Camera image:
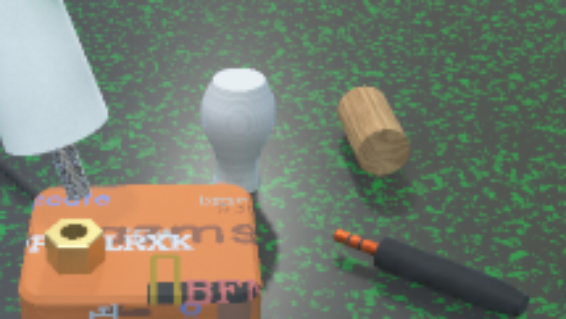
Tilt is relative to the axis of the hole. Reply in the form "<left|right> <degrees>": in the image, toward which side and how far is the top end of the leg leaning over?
left 14.8
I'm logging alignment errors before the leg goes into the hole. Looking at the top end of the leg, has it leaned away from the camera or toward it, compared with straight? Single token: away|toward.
away
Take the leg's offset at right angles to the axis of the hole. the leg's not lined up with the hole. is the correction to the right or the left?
to the left
